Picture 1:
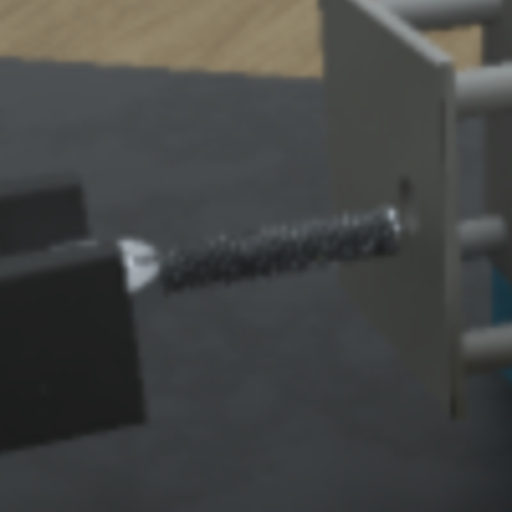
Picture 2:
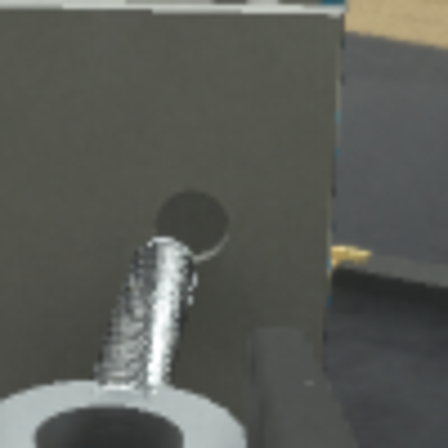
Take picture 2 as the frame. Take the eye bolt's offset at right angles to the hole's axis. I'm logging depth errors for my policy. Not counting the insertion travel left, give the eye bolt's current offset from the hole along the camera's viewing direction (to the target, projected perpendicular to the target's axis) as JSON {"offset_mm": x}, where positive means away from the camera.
{"offset_mm": 3.3}

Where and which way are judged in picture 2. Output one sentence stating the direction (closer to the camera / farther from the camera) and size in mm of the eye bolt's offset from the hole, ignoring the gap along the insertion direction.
The eye bolt is 3.3 mm farther from the camera.

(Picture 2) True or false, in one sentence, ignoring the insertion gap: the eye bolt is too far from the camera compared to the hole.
True, it is too far from the camera.

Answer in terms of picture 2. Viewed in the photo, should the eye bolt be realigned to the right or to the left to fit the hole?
Right

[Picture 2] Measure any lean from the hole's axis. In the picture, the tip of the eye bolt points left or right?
right

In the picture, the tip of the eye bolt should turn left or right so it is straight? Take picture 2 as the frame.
left

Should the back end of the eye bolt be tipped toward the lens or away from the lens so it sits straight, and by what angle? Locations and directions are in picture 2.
Toward the lens, 3°

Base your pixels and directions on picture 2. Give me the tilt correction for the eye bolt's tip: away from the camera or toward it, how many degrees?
Away from the camera, 3°

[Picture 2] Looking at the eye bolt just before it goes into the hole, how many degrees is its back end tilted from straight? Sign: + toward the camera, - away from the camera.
-3°
